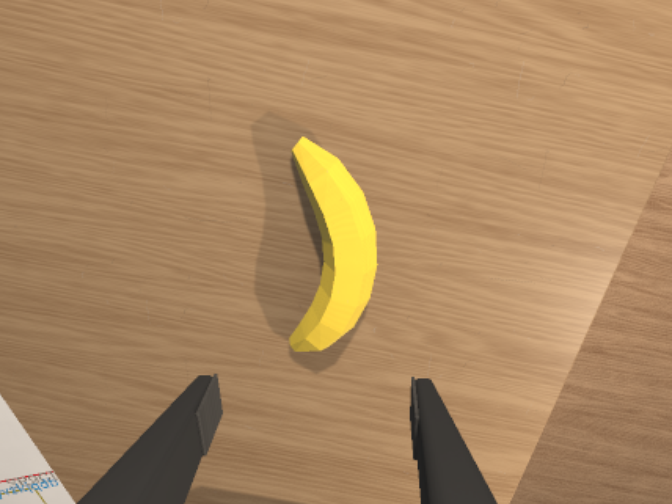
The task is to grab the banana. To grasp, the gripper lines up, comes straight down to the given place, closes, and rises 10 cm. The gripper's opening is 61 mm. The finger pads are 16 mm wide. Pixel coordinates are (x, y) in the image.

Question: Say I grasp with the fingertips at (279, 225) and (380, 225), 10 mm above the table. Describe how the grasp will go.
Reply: It's held firmly, and lifts cleanly.
